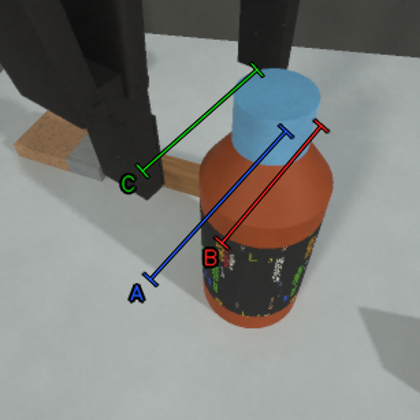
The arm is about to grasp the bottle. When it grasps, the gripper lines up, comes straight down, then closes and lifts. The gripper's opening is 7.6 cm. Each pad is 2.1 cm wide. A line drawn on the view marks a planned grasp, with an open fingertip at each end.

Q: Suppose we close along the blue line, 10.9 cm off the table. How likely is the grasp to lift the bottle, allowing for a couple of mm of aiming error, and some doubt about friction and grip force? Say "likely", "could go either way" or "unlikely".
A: unlikely
